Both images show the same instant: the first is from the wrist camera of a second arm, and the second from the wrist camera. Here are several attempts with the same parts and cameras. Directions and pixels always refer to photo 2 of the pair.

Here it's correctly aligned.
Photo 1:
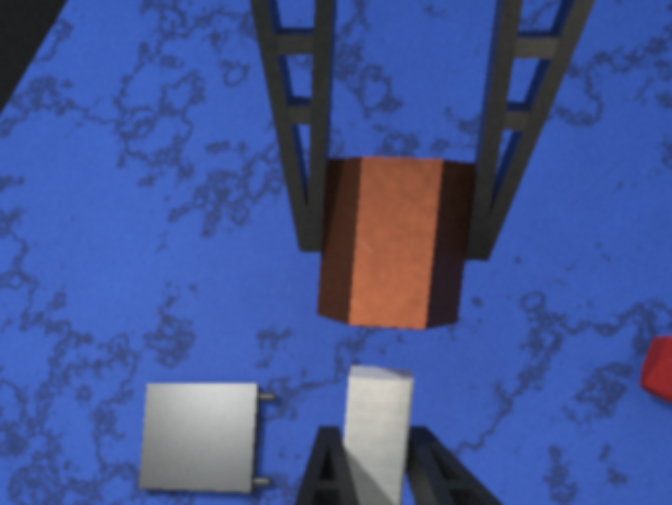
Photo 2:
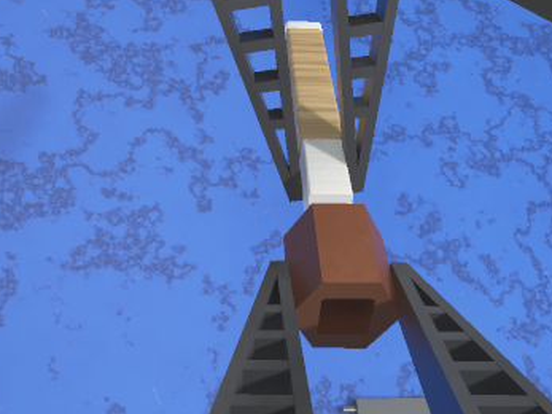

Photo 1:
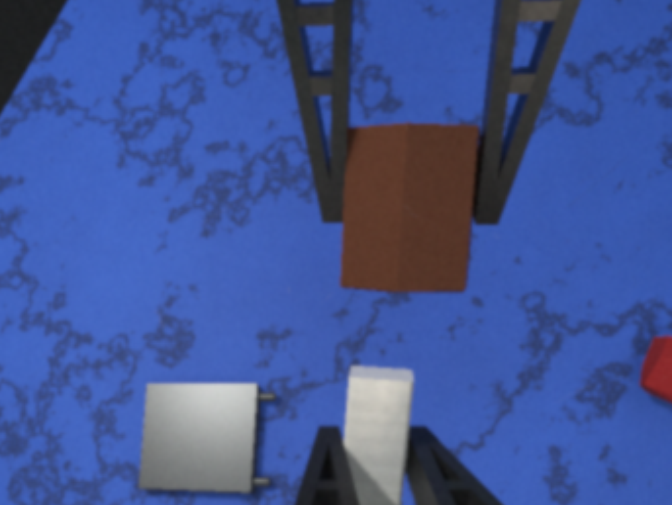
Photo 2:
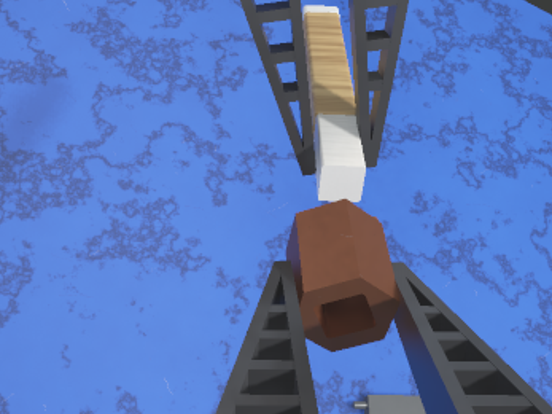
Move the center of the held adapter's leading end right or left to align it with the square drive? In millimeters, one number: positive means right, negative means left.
4.3
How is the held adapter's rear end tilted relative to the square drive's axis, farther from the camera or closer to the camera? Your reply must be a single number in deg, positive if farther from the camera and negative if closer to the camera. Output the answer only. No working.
1

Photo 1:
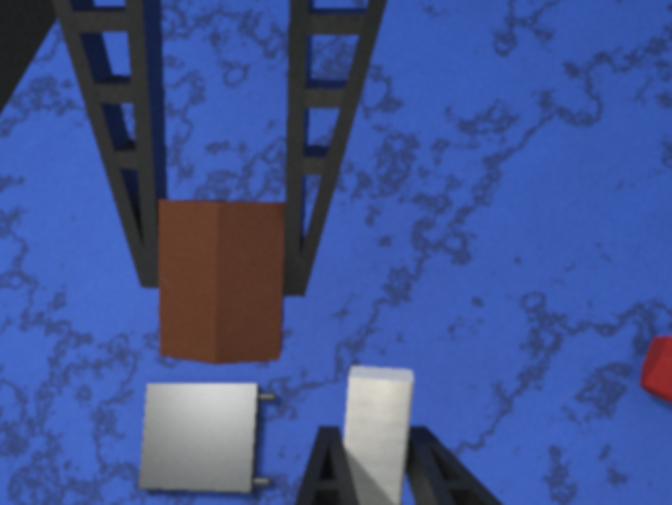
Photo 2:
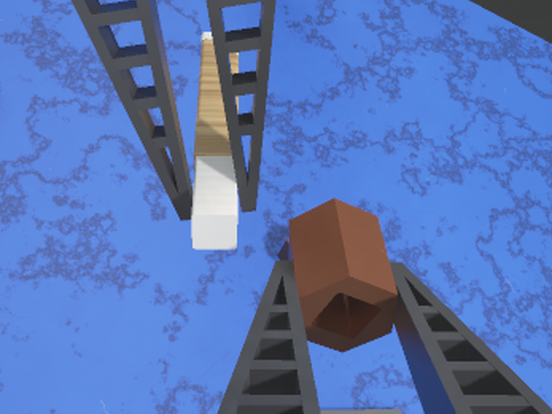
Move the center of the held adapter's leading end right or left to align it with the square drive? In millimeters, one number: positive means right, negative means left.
-32.7
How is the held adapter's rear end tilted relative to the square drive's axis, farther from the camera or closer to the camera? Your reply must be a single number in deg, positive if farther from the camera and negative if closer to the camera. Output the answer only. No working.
0
